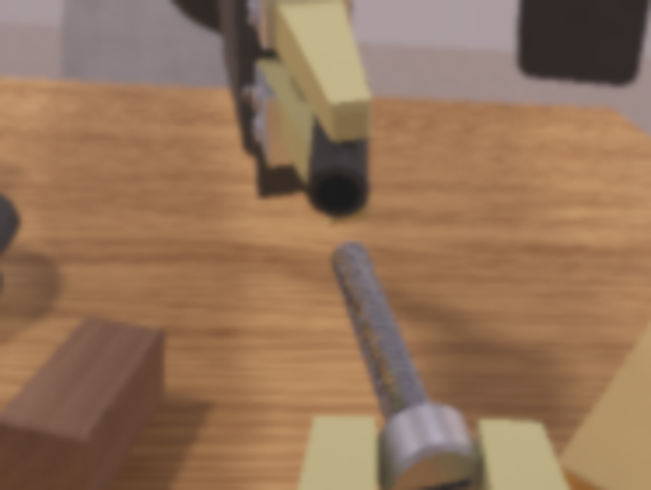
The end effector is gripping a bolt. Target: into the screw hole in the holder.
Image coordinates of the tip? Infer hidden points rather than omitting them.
[348, 256]
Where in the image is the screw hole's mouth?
[337, 193]
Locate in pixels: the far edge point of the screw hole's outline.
[336, 211]
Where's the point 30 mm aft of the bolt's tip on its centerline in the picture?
[408, 414]
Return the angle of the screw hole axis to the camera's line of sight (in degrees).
38 deg
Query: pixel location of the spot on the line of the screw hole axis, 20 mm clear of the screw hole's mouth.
[332, 288]
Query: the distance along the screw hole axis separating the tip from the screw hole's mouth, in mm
5.7 mm
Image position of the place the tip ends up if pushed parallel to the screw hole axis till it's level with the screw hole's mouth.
[349, 231]
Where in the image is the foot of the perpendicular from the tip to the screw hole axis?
[336, 217]
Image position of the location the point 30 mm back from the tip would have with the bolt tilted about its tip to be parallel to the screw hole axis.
[344, 437]
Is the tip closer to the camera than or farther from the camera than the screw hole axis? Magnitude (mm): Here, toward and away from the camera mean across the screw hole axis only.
Farther, 7.3 mm
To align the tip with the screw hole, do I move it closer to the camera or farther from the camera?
Closer
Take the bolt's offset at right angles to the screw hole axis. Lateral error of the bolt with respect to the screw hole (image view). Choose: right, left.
Right
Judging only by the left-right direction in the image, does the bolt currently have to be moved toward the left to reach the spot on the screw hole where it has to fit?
Yes
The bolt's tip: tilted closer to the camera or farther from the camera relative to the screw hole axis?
Farther
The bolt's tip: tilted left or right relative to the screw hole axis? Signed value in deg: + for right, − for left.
-14
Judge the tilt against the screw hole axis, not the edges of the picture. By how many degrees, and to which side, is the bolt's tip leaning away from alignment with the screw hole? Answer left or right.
14 degrees, left
